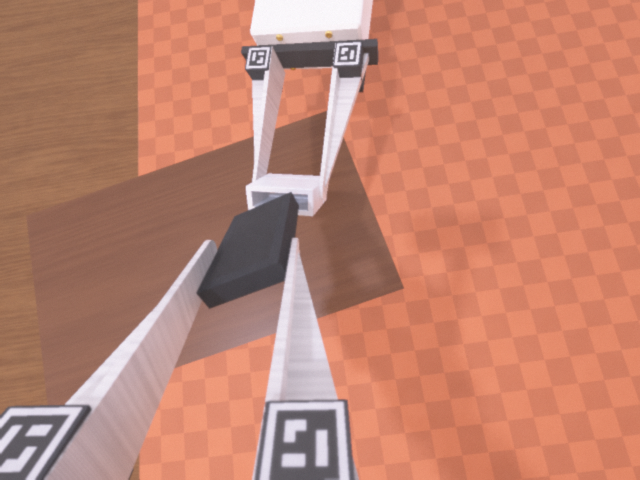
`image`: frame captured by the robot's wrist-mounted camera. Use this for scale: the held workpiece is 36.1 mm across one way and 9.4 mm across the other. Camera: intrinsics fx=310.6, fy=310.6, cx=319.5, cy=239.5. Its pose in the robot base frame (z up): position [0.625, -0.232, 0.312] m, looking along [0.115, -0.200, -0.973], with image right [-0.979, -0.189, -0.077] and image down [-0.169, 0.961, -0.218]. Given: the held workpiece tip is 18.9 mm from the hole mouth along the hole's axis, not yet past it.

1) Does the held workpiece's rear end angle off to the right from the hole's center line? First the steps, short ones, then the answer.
Tip at [266, 210]
50 mm back along its center line: [250, 261]
If it were straight, that would be at [218, 249]
The difference has a component of 28.0 px to the right
At about 2.16 px/mm, that's 28.0 / 2.16 = 13.0 mm
Its rear end leans asin(13.0 / 50) = 15° that way, so its tip points to the left
Answer: Yes
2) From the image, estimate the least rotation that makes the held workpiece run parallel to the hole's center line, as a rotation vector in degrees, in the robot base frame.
[4, 12, -10]
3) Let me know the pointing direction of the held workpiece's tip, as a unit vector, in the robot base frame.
[0.19, -0.66, -0.72]
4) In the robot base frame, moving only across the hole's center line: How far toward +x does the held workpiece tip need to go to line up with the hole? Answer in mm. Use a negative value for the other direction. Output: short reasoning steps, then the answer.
Move to the right ≈ 0.0 mm, along [-0.99, -0.03, 0.13]
Move toward the bottom of the picture ≈ 0.2 mm, along [-0.10, 0.79, -0.61]
x: 0.0 × -0.99 + 0.2 × -0.1 = 0.0 mm
Answer: 0.0
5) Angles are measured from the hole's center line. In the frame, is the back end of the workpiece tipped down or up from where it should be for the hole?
down
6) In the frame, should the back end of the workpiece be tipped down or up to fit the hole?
up
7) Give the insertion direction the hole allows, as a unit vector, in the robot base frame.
[-0.08, -0.62, -0.78]
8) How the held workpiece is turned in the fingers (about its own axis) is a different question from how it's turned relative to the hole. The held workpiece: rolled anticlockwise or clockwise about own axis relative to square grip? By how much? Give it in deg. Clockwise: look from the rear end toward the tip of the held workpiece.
Anticlockwise, 23°
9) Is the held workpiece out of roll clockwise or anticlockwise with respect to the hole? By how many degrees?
Anticlockwise, 23°
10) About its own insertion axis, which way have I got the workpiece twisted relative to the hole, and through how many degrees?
Counterclockwise, through 23 degrees.
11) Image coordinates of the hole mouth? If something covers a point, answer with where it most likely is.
[279, 200]
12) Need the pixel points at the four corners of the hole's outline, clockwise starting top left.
[250, 191], [307, 194], [308, 210], [252, 206]
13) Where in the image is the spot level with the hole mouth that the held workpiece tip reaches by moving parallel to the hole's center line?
[279, 200]
